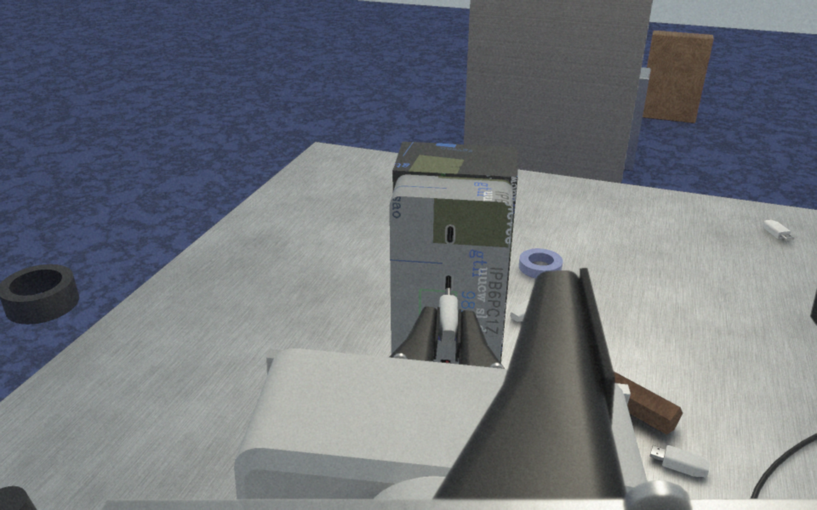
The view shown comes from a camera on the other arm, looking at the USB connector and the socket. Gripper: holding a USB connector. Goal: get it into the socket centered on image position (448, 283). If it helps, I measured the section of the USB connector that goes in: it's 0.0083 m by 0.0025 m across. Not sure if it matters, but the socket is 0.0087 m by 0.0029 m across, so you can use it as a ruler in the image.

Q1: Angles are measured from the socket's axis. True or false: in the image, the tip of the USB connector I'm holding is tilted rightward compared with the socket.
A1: False
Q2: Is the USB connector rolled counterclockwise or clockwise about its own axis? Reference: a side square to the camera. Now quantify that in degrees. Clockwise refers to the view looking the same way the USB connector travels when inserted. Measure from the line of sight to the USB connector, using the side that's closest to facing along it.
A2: clockwise, 6°
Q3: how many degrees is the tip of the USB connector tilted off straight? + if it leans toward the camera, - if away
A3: +2°
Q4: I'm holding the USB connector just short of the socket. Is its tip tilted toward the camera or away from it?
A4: Toward the camera.
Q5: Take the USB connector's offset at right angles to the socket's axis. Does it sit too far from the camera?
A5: No.
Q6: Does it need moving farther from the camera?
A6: Yes.
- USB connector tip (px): (447, 295)
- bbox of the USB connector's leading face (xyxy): [444, 287, 451, 302]
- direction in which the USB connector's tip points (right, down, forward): [0.04, -0.54, 0.84]
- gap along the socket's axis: 26.6 mm
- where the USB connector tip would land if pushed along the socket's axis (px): (451, 263)
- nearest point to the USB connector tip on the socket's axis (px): (444, 315)
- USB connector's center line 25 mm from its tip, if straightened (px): (443, 329)
